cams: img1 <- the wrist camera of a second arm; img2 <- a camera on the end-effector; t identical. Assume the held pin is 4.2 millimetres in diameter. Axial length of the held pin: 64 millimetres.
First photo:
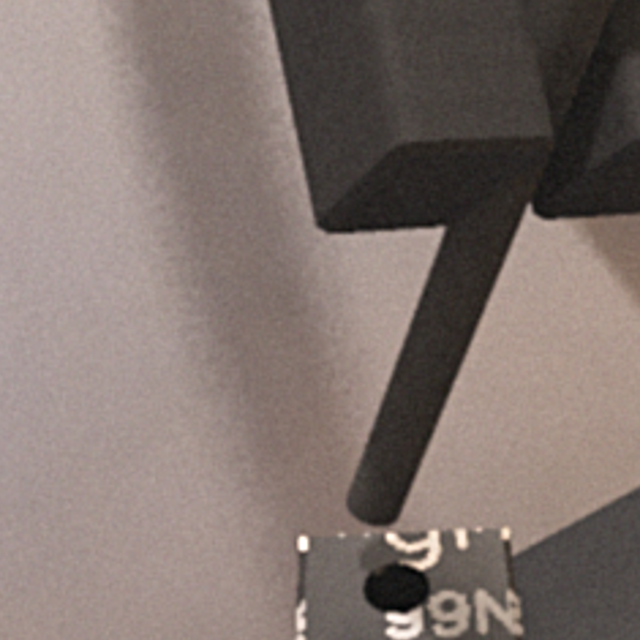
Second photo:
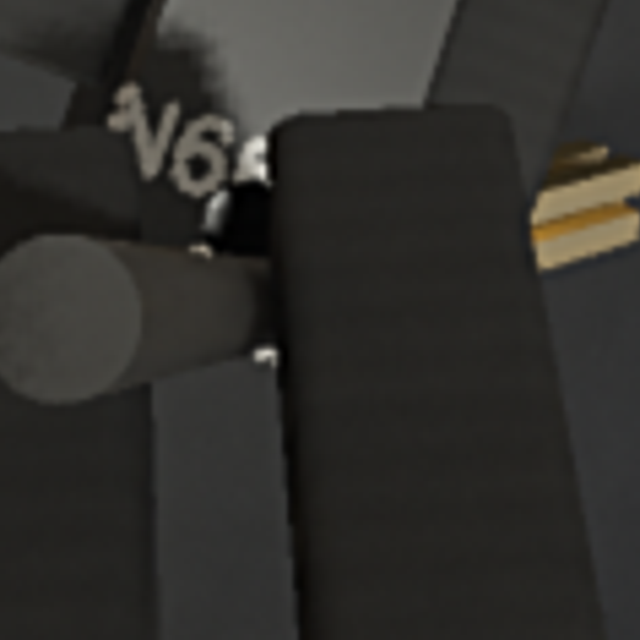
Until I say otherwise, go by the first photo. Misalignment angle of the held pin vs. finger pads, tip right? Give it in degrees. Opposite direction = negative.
-7

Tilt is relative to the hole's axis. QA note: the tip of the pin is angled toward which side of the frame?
Left
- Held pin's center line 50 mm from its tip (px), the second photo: (140, 313)
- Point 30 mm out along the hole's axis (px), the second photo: (427, 245)

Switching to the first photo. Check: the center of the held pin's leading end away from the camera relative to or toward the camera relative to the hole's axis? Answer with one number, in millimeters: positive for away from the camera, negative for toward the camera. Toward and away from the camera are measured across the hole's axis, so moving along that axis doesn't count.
3.5

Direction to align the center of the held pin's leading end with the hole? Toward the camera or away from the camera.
Toward
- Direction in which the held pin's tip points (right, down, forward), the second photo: [0.11, 0.16, 0.98]
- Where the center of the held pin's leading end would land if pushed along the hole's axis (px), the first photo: (376, 555)
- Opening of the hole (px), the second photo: (251, 227)

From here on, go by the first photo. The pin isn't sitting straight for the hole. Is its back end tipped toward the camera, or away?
Away
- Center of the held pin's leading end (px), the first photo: (372, 507)
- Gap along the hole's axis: 5.2 mm
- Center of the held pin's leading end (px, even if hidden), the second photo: (279, 304)
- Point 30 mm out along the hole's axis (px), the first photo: (375, 243)
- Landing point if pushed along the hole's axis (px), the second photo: (254, 298)
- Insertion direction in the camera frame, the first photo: [0.01, 0.64, 0.77]
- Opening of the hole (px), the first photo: (396, 588)
